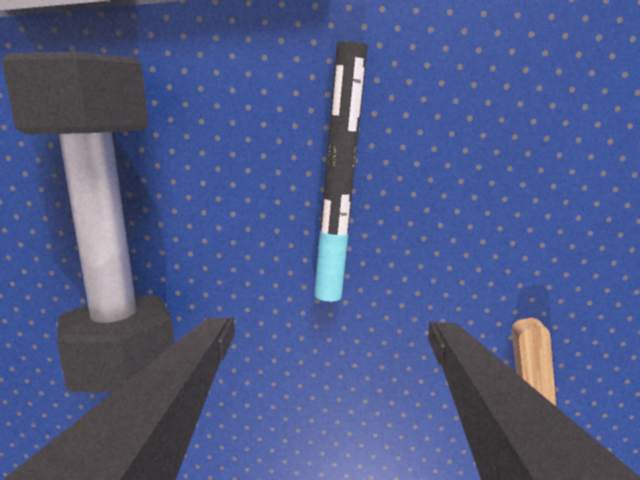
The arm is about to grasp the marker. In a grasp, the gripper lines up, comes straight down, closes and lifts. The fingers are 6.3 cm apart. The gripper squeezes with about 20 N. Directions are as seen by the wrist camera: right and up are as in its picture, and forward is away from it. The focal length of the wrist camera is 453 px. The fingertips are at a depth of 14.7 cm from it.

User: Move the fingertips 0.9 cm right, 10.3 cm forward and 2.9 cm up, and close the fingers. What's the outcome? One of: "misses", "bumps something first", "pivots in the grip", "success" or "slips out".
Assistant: misses

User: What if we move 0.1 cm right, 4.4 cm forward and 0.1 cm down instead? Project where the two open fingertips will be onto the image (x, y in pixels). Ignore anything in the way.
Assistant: (257, 307) and (405, 310)

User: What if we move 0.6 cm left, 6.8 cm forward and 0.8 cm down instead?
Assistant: (249, 314) and (381, 317)

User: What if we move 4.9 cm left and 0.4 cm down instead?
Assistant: (85, 338) and (277, 342)

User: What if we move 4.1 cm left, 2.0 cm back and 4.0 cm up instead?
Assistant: (75, 198) and (297, 201)

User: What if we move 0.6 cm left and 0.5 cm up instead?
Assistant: (214, 311) and (408, 315)

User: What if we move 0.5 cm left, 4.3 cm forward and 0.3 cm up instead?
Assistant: (241, 298) and (391, 301)

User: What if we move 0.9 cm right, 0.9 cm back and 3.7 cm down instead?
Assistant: (256, 453) and (463, 459)
